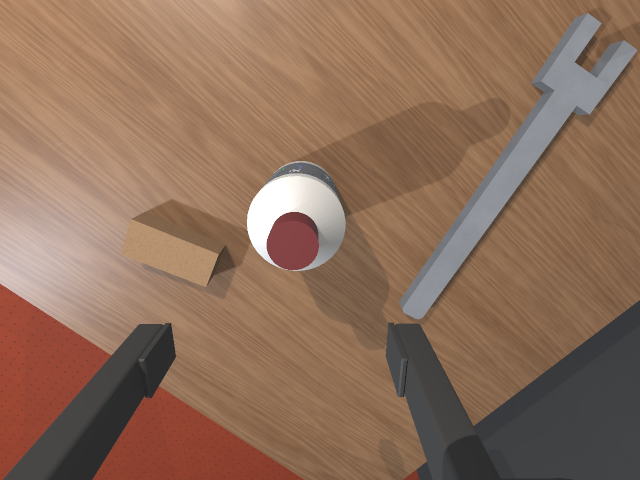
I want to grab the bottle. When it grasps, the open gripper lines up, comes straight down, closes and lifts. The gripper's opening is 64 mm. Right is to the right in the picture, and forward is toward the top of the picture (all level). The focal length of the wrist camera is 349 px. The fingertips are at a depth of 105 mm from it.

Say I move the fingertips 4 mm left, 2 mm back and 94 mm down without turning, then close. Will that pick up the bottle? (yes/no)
yes
